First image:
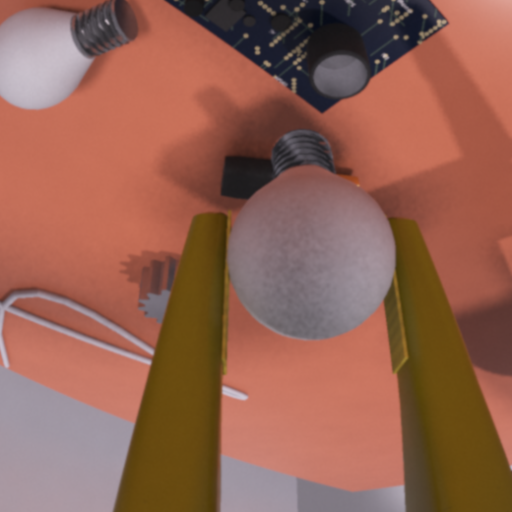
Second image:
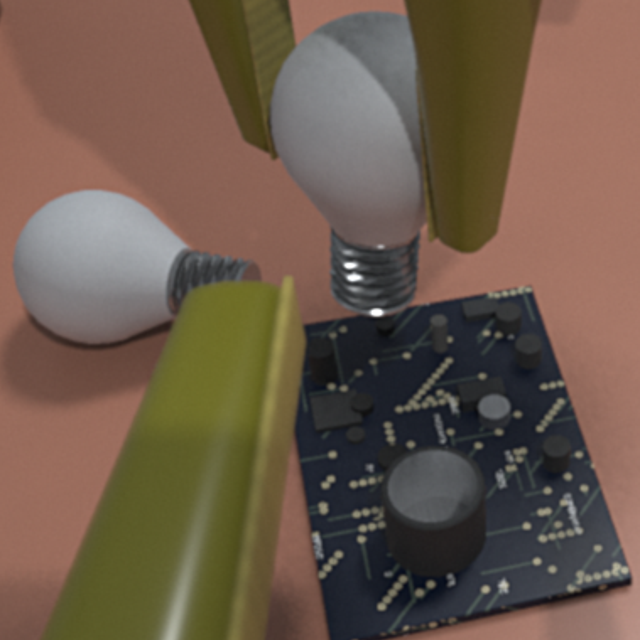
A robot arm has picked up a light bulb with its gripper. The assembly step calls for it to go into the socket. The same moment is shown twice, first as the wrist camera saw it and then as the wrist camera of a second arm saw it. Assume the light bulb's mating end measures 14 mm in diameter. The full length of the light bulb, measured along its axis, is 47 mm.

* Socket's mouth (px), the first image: (340, 76)
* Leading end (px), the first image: (301, 152)
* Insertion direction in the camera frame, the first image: [-0.02, -0.81, 0.58]
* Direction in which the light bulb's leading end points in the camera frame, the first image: [-0.02, -0.70, 0.71]
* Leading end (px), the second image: (373, 291)
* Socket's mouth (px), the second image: (432, 485)
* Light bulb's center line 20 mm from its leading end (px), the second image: (376, 187)
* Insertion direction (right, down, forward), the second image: [-0.05, 0.68, 0.73]
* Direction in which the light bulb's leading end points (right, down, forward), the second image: [-0.13, 0.77, 0.62]
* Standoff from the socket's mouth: 36.1 mm
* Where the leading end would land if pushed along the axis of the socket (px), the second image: (390, 432)
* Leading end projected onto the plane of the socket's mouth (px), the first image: (294, 60)

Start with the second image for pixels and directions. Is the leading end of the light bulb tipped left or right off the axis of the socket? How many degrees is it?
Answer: 6° left

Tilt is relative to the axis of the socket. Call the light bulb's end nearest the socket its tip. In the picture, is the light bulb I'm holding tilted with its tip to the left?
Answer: Yes

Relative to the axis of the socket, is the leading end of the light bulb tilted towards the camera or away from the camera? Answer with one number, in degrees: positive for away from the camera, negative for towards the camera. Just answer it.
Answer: -8

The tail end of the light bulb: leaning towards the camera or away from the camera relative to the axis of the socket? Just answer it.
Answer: Away

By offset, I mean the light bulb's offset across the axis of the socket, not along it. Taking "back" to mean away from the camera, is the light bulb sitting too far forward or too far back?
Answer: too far back

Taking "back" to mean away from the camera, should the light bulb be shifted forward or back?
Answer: forward

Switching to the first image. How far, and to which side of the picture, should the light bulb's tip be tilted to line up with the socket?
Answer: 2° to the right

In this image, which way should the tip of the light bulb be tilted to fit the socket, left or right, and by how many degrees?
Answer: Right, 2 degrees
